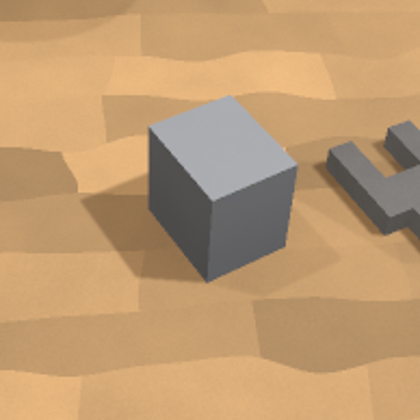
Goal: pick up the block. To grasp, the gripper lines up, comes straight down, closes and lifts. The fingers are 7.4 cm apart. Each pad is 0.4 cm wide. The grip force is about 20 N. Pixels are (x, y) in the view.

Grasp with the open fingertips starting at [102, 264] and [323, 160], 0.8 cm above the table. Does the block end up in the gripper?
Yes
